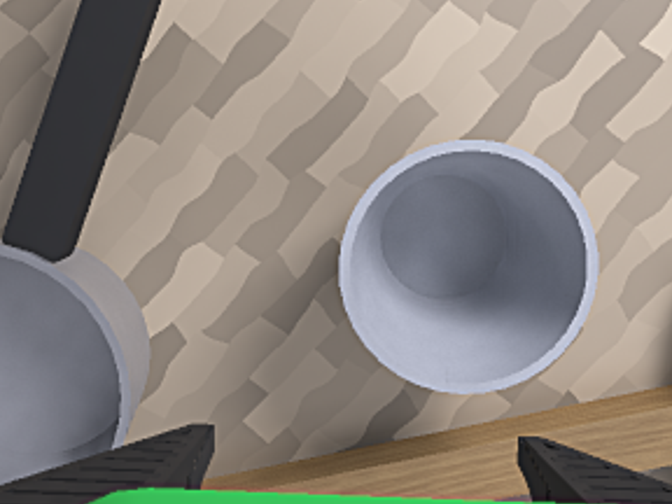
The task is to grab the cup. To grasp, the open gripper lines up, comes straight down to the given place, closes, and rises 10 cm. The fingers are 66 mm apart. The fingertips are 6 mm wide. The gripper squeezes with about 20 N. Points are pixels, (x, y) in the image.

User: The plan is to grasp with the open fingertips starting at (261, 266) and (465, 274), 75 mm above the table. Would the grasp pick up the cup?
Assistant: No
